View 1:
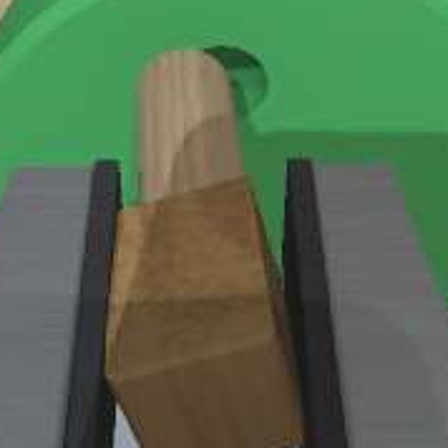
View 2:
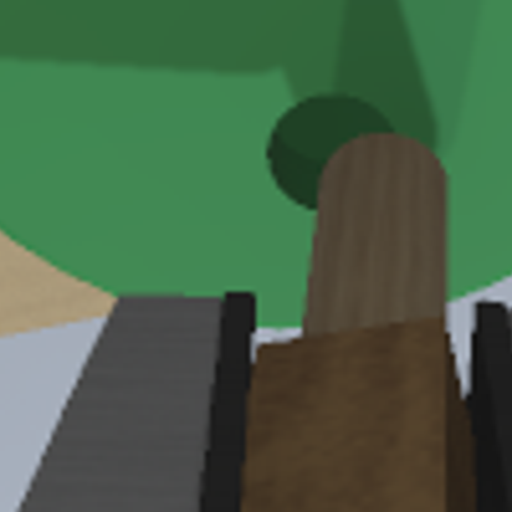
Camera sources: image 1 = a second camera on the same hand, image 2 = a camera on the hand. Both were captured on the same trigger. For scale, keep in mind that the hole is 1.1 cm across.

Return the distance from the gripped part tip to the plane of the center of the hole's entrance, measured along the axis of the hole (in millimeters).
3.1
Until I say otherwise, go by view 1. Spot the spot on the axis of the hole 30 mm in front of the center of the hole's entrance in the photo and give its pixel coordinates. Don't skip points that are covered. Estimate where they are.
[227, 271]
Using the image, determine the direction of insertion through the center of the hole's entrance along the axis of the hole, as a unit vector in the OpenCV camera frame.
[-0.07, -0.62, 0.78]
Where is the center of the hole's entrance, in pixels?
[221, 85]
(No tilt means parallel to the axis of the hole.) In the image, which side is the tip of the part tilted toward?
Left
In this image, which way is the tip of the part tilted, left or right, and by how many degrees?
Left, 3 degrees
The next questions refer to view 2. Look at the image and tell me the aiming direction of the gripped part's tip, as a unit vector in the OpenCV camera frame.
[0.04, -0.47, 0.88]
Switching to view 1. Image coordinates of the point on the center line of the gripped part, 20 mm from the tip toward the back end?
[193, 194]
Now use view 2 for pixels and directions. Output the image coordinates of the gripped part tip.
[384, 189]
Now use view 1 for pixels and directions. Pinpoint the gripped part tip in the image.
[184, 90]
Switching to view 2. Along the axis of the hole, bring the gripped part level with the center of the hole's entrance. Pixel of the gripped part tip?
[383, 172]
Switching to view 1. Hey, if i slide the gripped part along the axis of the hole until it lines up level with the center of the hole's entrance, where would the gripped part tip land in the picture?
[184, 74]
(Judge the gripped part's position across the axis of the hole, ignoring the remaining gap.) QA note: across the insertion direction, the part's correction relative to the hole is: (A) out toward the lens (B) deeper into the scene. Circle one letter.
B
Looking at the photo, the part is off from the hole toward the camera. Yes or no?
Yes
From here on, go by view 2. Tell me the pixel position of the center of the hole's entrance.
[332, 154]
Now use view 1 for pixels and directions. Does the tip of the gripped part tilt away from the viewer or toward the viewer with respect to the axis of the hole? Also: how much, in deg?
6° away
